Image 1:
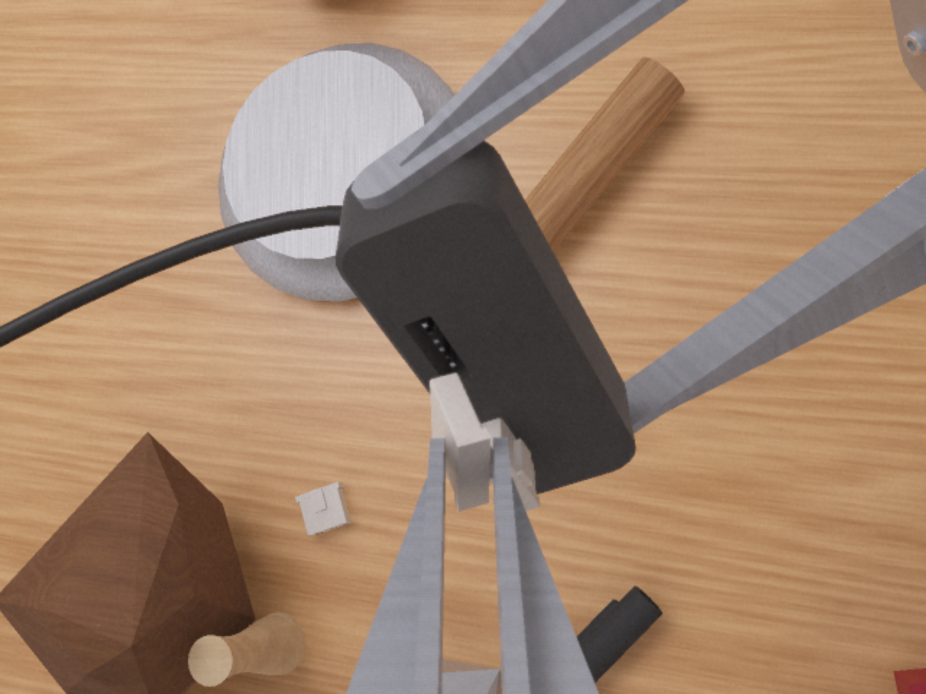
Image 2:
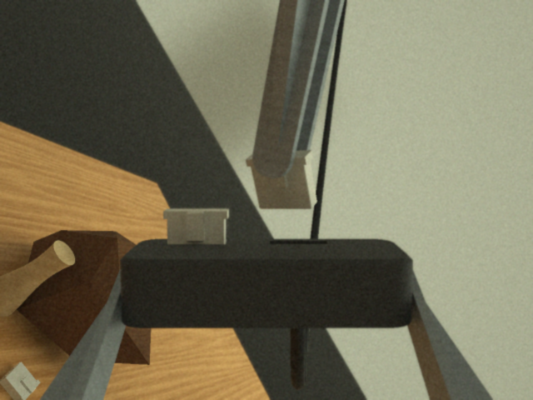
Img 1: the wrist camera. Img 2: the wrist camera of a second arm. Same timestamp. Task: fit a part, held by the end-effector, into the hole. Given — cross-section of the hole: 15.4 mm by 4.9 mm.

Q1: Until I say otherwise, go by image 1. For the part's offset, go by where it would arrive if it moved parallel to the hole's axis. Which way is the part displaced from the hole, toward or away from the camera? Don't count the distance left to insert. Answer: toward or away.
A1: away
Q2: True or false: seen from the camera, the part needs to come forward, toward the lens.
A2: True
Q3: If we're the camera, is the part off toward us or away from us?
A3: away from us
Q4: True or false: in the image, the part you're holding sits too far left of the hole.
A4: False
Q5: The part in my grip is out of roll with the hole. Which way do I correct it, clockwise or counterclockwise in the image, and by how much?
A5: Counterclockwise, by 26°.
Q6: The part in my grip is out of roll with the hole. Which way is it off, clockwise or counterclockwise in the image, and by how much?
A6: Clockwise, by 26°.
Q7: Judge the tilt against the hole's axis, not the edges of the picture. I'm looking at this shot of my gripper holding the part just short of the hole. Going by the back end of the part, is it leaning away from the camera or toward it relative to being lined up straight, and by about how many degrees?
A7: Away from the camera, 3°
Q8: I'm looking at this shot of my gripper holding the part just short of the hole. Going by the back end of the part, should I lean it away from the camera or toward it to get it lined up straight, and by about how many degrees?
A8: Toward the camera, 3°
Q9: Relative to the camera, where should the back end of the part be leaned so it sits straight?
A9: Toward the camera
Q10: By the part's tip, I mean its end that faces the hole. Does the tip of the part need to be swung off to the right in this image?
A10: Yes.
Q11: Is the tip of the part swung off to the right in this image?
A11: No.
